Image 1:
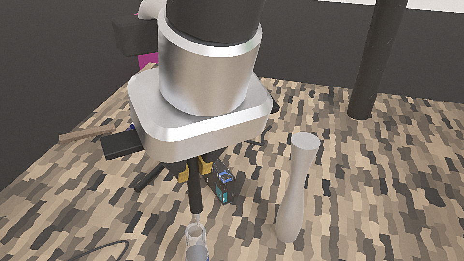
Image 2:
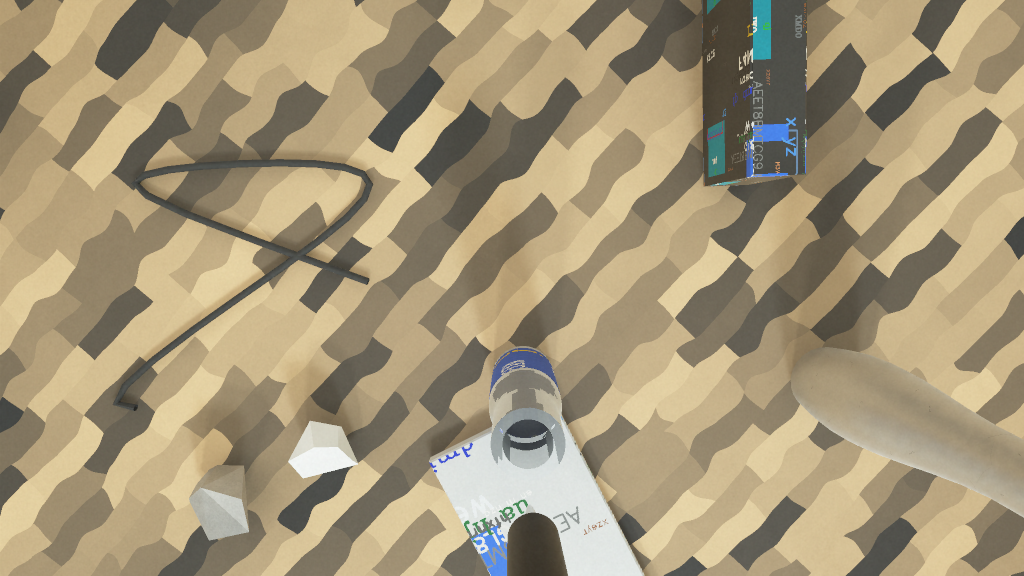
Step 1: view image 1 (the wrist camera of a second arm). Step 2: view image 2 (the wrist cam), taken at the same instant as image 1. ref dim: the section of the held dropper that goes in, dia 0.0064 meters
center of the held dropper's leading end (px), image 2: [529, 506]
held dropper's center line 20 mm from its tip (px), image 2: [533, 537]
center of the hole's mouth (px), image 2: [528, 444]
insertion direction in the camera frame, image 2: [0.00, -0.10, 1.00]
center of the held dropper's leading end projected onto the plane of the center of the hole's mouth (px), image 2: [527, 477]
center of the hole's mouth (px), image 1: [195, 231]
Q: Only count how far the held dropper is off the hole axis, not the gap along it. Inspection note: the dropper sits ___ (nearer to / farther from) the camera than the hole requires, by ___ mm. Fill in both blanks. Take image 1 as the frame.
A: Nearer to, 8.7 mm
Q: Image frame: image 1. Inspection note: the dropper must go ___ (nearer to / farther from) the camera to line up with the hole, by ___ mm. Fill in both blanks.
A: Farther from, 8.7 mm
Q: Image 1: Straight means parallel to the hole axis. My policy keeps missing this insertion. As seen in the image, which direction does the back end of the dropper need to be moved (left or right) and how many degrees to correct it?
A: Right, 2 degrees
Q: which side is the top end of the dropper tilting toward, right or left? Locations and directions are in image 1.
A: left
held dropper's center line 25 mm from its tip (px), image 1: [196, 205]
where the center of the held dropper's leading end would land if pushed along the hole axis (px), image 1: [199, 238]
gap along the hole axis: 17.8 mm
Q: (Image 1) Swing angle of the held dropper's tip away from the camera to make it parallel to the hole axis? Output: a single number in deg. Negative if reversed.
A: 7
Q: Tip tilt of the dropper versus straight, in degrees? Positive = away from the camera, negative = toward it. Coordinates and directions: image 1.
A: -7°
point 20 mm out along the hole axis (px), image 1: [194, 217]
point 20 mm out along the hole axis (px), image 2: [530, 473]
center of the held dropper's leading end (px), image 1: [198, 226]
